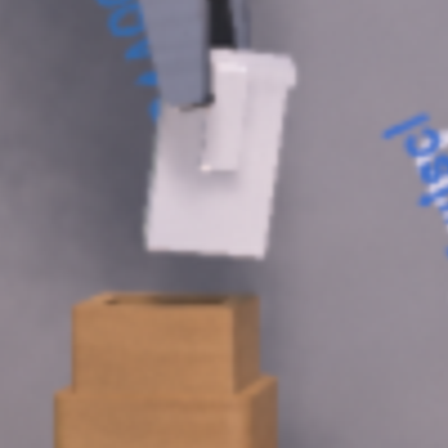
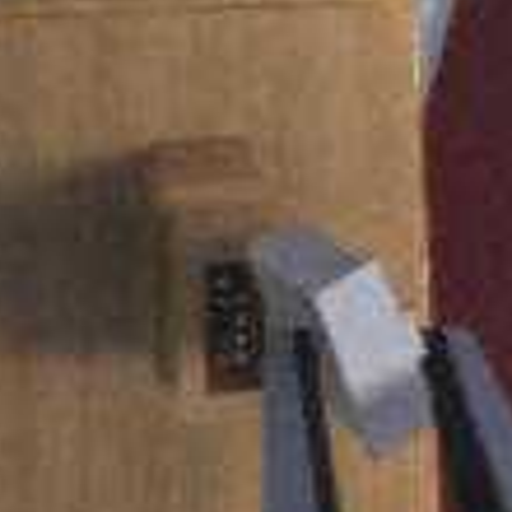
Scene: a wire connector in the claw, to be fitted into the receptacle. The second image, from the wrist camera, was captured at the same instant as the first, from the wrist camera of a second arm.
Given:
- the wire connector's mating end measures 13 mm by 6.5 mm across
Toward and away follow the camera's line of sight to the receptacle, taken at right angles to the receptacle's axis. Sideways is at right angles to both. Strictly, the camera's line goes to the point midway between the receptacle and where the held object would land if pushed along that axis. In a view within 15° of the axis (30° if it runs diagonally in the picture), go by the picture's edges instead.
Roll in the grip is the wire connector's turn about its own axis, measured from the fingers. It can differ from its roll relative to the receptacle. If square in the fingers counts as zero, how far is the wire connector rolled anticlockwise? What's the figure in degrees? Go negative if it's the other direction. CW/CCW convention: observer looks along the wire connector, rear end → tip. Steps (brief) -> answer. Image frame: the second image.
Across its tip, its midline runs from [267, 311] to [318, 280]
Square in the fingers, that would run from [264, 297] to [320, 293]
So it's rolled about 23° anticlockwise
Final answer: +23
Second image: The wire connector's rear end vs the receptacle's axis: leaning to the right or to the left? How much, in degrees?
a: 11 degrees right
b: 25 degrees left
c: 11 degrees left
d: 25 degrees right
a
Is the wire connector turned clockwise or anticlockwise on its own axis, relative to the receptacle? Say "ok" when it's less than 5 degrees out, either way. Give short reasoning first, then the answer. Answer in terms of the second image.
Across its tip, its midline runs from [267, 311] to [318, 280]
Matched to the receptacle, that would run from [264, 299] to [320, 291]
So it's rolled about 20° anticlockwise
Final answer: Anticlockwise
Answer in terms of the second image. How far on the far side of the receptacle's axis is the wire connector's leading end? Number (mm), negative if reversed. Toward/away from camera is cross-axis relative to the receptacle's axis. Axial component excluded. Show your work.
The second image: tip at [293, 295], receptacle at [234, 326]
The first image: tip at [203, 246], receptacle at [166, 300]
Let g be the gap along the axis, d the offset away from the second image's camera, and s the offset to the right in the second image
s ≈ 7.3 mm
In the second image it looks -0.1 mm out along the axis: 0.44 g + 0.89 d - 0.05 s = -0.1
In the first image it looks 6.0 mm out along the axis: 0.99 g - 0.02 d - 0.13 s = 6.0
Solving: g = 7.0 mm, d = -3.1 mm
Final answer: -3.1
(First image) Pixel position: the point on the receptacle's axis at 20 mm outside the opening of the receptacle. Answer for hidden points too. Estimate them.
[165, 128]
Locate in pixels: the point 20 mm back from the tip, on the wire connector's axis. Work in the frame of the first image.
[225, 75]
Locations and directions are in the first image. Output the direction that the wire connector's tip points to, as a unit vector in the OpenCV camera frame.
[-0.17, 0.97, 0.19]
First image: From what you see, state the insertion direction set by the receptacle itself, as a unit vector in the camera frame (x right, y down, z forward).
[0.00, 1.00, 0.05]
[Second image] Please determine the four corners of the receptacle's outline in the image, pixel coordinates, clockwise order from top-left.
[202, 263], [263, 258], [265, 389], [204, 395]
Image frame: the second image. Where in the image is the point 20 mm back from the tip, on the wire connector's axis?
[368, 351]
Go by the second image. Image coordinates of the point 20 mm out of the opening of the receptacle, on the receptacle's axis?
[270, 429]
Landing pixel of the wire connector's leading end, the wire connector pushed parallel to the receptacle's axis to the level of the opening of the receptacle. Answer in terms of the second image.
[279, 266]
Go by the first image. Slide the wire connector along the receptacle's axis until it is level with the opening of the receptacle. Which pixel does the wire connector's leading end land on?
[203, 307]
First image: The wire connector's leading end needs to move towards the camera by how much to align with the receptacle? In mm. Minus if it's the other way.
-6.8
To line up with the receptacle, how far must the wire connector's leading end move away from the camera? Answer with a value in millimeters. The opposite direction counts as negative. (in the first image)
+6.8
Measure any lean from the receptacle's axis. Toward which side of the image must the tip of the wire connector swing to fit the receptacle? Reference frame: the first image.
Right
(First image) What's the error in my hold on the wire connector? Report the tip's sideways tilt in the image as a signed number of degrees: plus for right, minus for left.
-7°
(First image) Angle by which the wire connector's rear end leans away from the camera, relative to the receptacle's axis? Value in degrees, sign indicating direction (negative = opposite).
-11
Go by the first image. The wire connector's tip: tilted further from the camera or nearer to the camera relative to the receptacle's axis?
Further
